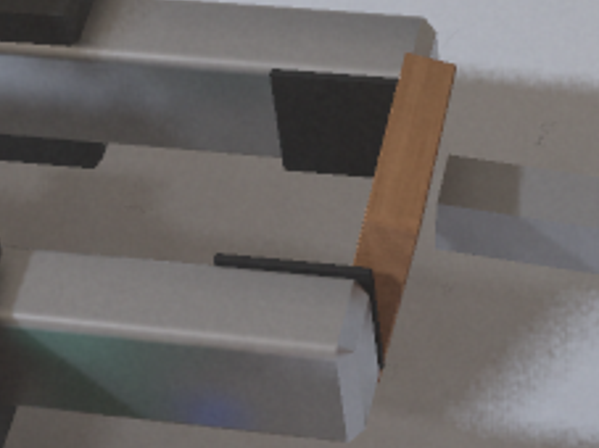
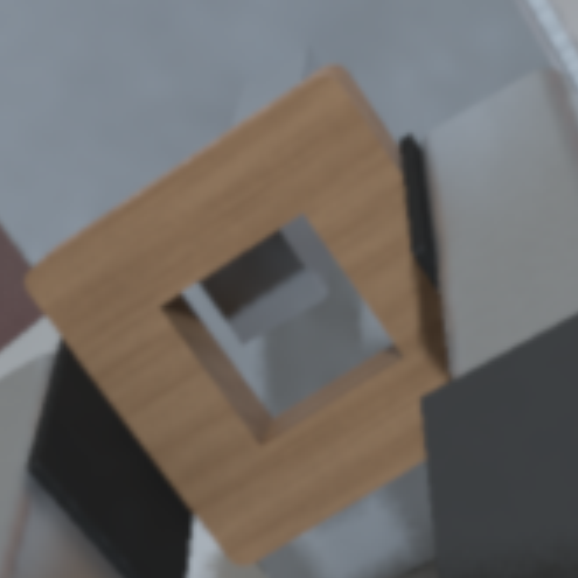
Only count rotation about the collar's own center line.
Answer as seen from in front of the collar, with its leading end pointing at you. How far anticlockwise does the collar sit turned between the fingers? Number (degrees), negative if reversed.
-3
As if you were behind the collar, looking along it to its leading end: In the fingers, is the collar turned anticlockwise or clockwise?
Anticlockwise
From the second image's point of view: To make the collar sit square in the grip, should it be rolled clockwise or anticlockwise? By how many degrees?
3° clockwise
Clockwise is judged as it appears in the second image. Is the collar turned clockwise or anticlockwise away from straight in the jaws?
Anticlockwise
